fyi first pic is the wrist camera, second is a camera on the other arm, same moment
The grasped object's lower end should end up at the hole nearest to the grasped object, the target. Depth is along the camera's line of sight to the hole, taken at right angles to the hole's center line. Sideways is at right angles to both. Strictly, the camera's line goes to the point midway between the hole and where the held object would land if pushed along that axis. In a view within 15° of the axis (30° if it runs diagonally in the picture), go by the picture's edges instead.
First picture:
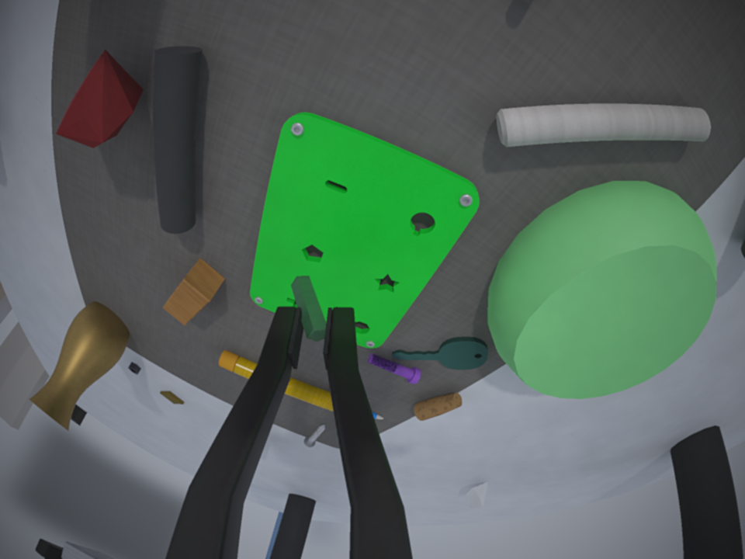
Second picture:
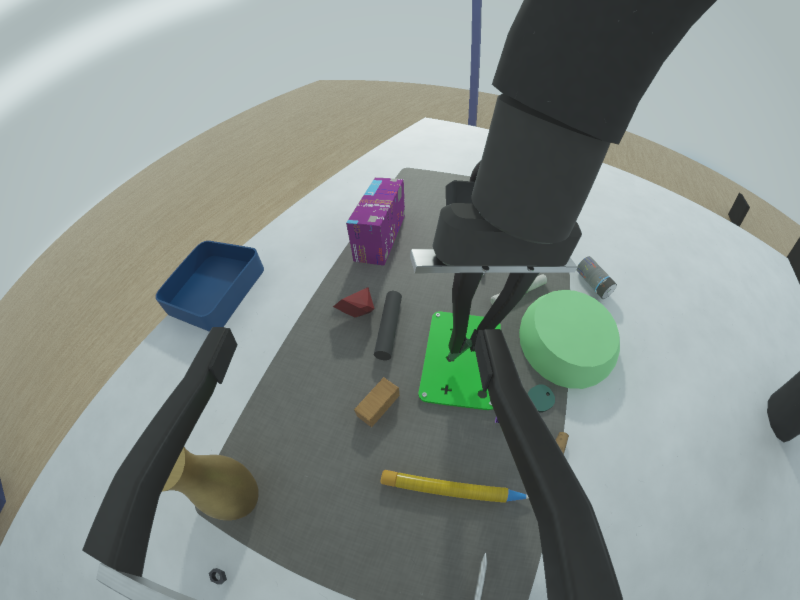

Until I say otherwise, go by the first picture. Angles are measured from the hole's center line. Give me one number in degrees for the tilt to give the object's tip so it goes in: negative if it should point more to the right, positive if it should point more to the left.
-29.5°

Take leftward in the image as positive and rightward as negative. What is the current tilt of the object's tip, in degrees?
29.5°

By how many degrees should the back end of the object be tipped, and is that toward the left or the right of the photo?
29.5°, toward the left.

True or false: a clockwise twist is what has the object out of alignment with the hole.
False

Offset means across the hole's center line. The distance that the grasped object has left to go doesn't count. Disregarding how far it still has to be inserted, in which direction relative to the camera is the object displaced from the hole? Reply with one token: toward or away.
away
